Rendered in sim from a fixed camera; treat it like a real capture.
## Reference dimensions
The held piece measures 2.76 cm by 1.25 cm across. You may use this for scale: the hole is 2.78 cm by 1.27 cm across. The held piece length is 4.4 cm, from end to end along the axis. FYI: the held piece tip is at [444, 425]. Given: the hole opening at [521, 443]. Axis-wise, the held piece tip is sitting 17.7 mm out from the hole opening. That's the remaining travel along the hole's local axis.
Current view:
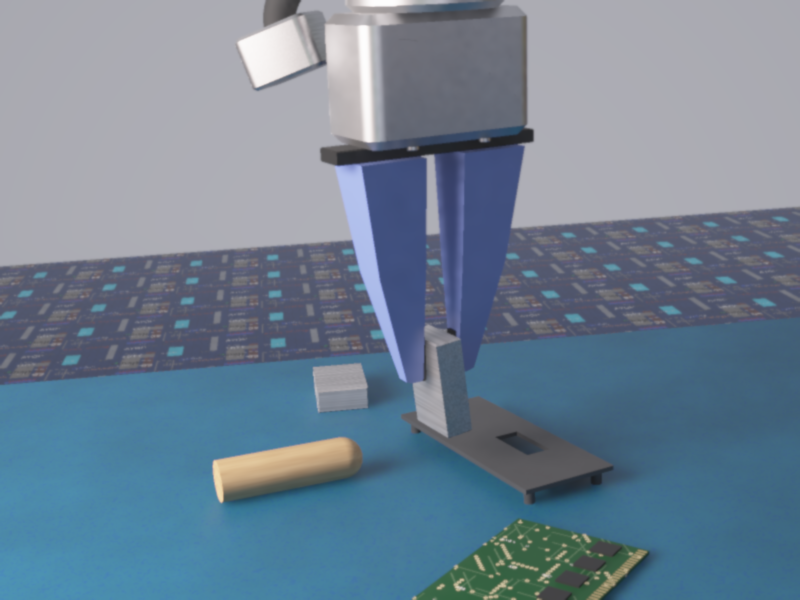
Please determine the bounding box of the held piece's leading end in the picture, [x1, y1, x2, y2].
[420, 414, 470, 438]
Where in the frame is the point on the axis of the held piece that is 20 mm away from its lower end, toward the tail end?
[439, 385]
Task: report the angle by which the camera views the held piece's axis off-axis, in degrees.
67
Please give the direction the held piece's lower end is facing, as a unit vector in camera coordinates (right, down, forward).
[0.13, 0.95, 0.30]
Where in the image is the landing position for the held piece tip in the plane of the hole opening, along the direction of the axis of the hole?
[446, 461]
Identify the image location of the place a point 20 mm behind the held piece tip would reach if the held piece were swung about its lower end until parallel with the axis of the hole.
[442, 384]
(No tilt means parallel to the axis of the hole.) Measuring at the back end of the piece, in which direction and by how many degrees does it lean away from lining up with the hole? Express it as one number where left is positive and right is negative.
+5°
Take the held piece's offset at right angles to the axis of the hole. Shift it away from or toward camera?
Away
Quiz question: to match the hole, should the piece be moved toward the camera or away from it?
Away from it
